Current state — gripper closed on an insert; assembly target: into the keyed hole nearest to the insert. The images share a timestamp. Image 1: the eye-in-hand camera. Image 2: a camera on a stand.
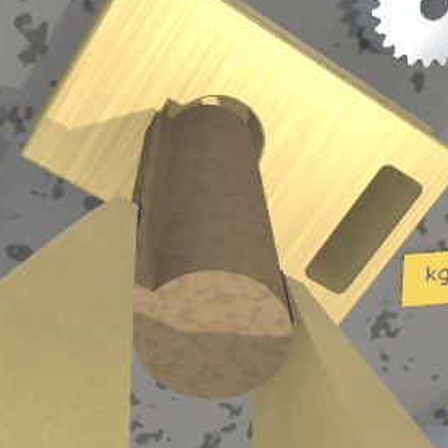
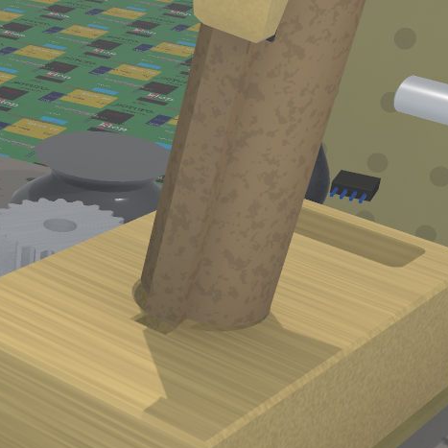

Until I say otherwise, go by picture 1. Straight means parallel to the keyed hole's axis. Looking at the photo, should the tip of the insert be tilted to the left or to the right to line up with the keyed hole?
To the left.
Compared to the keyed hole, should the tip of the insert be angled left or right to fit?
Left.
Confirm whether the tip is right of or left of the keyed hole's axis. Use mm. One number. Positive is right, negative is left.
-3
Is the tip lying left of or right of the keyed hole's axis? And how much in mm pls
Left, 3 mm
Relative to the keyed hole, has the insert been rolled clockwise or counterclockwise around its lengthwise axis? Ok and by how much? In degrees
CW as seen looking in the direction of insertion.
Counterclockwise, 4°
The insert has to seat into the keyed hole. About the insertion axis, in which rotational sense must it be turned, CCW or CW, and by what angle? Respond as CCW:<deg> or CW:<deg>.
CW:4
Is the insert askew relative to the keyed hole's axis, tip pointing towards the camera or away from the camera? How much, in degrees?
Towards, 4°
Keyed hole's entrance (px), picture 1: (215, 143)
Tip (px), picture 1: (206, 149)
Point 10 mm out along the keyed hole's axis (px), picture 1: (218, 153)
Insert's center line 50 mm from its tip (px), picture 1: (209, 229)
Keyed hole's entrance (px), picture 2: (200, 298)
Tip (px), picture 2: (205, 289)
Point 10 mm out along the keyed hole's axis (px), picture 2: (207, 257)
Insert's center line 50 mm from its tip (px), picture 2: (264, 74)
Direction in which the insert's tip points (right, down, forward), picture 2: [-0.14, 0.81, 0.56]
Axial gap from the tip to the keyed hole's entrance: 4 mm
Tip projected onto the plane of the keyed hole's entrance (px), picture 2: (203, 304)
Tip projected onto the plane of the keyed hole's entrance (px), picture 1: (206, 145)
